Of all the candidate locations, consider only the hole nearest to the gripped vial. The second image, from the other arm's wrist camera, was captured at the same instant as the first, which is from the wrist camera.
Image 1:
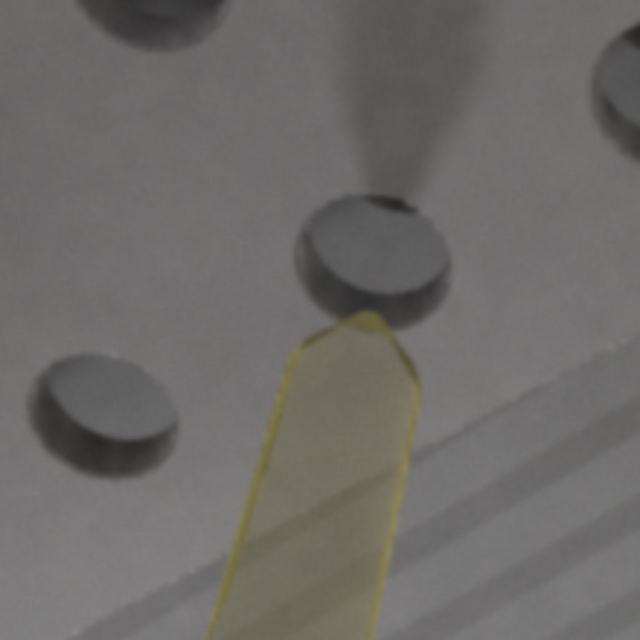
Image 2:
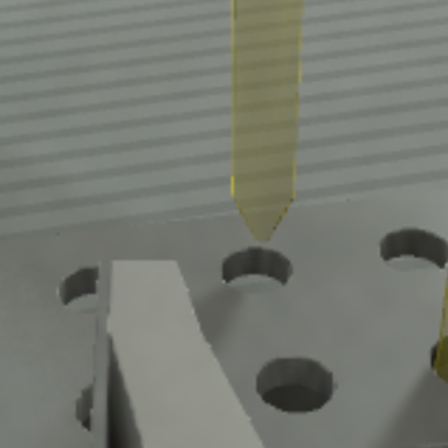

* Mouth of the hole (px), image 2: (255, 269)
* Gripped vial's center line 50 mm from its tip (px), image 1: (293, 627)
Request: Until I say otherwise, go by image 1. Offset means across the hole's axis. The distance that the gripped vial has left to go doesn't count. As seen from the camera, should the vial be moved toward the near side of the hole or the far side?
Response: near
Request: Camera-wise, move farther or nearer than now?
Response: Nearer
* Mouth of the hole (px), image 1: (373, 263)
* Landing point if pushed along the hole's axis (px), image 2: (261, 260)
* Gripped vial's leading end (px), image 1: (368, 325)
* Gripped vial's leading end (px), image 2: (261, 237)
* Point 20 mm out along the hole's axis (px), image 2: (257, 195)
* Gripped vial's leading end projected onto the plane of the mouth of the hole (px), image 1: (375, 294)
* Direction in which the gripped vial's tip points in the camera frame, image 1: [0.01, -0.61, 0.79]
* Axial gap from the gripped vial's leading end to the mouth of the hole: 6.3 mm
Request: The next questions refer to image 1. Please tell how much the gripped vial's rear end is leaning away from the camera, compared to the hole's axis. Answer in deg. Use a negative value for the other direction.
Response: 0
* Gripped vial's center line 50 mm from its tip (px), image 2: (267, 34)
